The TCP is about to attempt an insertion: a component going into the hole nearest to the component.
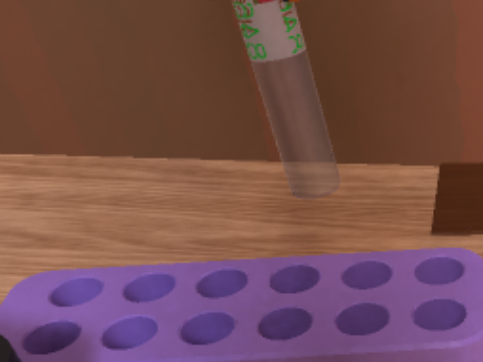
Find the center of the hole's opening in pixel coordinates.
x=362, y=317

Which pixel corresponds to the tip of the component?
x=317, y=189

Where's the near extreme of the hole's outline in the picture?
x=366, y=333

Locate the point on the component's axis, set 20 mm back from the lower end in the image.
x=293, y=108

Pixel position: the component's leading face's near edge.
x=318, y=197

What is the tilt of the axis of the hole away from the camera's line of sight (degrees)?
54

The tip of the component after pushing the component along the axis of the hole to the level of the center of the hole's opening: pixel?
x=344, y=318

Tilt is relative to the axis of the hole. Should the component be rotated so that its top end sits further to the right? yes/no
yes

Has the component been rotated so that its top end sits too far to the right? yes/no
no

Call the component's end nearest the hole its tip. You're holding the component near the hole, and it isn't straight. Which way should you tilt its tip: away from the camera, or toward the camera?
away

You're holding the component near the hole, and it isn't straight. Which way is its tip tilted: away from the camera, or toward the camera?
toward
